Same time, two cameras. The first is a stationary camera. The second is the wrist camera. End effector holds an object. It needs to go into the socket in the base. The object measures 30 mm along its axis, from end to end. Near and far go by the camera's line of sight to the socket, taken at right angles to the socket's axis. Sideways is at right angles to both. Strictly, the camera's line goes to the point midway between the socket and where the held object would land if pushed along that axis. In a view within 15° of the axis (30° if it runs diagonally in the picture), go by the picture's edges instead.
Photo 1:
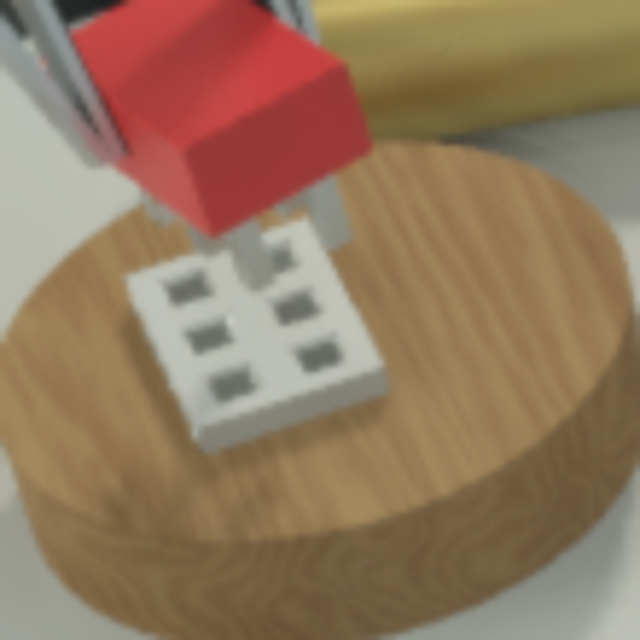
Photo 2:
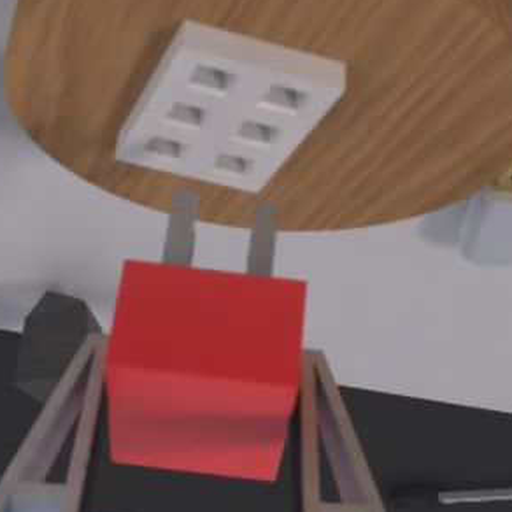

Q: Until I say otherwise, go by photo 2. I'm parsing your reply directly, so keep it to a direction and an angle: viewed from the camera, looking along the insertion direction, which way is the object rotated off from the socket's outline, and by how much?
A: counterclockwise 17°
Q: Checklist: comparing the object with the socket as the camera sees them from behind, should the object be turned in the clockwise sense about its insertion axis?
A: Yes
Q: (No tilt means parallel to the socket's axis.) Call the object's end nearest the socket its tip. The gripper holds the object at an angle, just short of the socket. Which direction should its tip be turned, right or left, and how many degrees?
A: Left, 2 degrees
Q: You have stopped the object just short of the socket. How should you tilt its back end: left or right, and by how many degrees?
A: Right, 2°
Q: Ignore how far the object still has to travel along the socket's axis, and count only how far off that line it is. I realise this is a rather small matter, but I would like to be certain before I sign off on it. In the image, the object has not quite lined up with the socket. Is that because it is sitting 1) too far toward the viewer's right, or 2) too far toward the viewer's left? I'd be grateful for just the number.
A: 1
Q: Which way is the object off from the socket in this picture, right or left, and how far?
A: Right, 1.8 mm
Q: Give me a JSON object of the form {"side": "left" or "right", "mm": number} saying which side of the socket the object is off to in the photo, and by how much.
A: {"side": "right", "mm": 1.8}
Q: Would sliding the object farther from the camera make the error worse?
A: Yes
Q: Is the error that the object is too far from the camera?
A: Yes
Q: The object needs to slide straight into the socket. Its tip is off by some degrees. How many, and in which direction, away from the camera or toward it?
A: 3 degrees, away from the camera.
